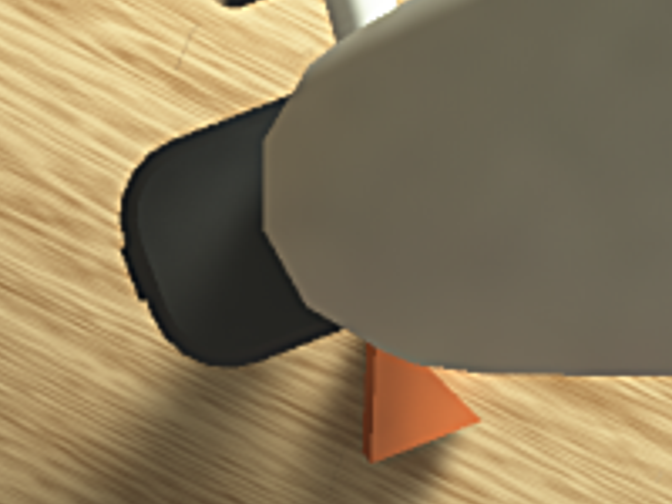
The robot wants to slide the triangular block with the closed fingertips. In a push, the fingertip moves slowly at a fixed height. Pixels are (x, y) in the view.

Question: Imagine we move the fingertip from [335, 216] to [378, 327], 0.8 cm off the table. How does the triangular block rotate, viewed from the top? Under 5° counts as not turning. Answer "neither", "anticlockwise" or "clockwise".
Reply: neither
